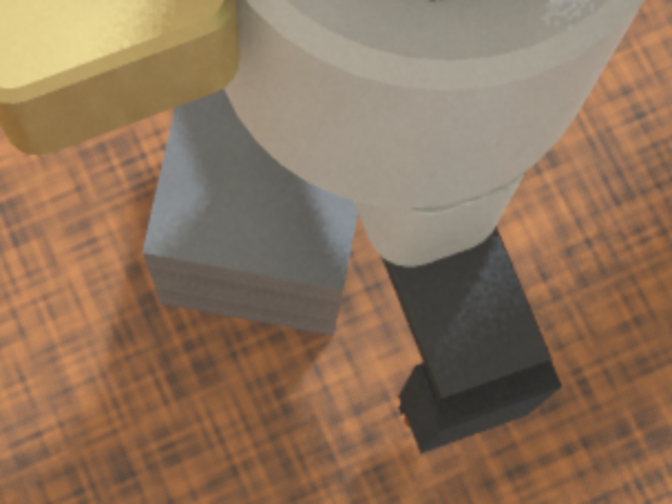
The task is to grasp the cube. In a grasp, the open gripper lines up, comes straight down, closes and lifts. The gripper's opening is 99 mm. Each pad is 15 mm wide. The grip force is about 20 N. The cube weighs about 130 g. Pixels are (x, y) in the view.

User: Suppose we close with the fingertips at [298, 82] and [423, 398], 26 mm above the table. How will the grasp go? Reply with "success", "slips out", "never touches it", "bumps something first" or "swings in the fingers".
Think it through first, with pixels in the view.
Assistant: Way in: clear.
The fingers overlap it by 27 mm from their tips.
They meet a corner or a slope.
That's too steep for friction to hold.
Answer: slips out
